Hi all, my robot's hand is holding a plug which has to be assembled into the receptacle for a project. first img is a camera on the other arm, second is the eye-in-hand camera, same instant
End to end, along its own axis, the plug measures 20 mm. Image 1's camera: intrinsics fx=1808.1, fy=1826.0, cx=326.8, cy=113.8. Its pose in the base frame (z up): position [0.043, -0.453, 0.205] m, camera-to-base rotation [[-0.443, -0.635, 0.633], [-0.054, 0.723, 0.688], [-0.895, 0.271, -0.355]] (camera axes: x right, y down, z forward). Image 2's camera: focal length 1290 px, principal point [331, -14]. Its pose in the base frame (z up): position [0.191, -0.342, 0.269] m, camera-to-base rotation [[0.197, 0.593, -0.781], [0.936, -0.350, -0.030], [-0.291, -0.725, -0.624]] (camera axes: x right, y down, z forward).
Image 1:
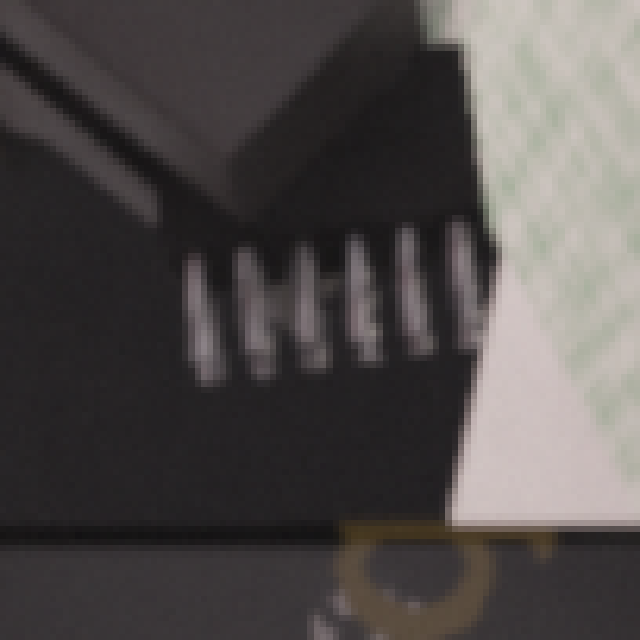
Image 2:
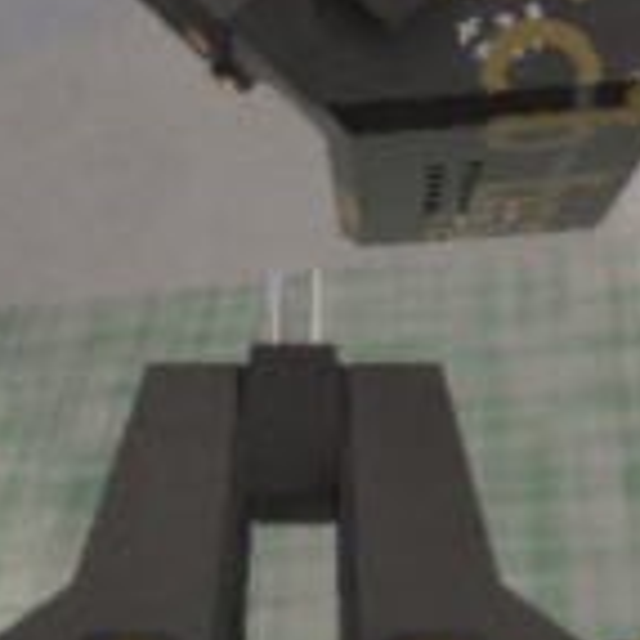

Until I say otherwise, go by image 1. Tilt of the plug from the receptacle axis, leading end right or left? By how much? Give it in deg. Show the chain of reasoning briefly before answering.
Leading end at [338, 352]
10 mm back along its center line: [325, 214]
If it were straight, that would be at [341, 218]
The difference has a component of 15.5 px left
At about 14.59 px/mm, that's 15.5 / 14.59 = 1.1 mm
Its back end leans asin(1.1 / 10) = 6° that way, so its leading end points right
=> 6° right
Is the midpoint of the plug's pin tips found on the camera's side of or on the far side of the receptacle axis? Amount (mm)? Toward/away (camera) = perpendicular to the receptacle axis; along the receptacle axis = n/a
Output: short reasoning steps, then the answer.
Image 1: leading end at [338, 352], receptacle at [322, 571]
Image 2: leading end at [295, 297], receptacle at [451, 189]
Let g be the gap along the axis, d the offset away from image 1's camera, and s the offset to the right in image 1
s ≈ 0.8 mm
In image 1 it looks 13.9 mm out along the axis: 0.95 g - 0.31 d = 13.9
In image 2 it looks -16.5 mm across the axis (right is positive): 1.0 d + 0.02 s = -16.5
Solving: g = 9.2 mm, d = -16.5 mm
=> 16.5 mm to the camera's side
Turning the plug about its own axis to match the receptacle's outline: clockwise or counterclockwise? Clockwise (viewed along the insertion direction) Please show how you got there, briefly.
Across its leading end, its midline runs from [207, 369] to [470, 335]
Matched to the receptacle, that would run from [206, 367] to [471, 338]
So it's rolled about 3° clockwise
=> counterclockwise
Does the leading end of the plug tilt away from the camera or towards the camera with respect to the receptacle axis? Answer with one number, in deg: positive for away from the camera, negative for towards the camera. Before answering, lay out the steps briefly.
Leading end at [338, 352]
10 mm back along its center line: [325, 214]
If it were straight, that would be at [341, 218]
The difference has a component of 3.9 px towards the camera
At about 7.19 px/mm, that's 3.9 / 7.19 = 0.5 mm
Its back end leans asin(0.5 / 10) = 3° that way, so its leading end points away from the camera
=> 3
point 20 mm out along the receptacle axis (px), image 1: [328, 314]
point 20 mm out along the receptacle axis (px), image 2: [473, 396]
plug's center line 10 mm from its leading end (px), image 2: [294, 400]
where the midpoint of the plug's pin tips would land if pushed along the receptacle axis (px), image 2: [290, 207]
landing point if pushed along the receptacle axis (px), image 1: [335, 486]
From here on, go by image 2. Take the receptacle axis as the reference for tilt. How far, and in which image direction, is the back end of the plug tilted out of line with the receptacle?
4° to the left
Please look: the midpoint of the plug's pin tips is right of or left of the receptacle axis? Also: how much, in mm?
16.4 mm left
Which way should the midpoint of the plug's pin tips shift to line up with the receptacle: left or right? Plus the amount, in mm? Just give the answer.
16.4 mm right
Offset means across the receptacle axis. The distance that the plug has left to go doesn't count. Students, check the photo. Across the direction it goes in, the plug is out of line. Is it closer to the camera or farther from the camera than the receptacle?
Farther
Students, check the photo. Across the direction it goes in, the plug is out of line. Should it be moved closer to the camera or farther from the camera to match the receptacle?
Closer
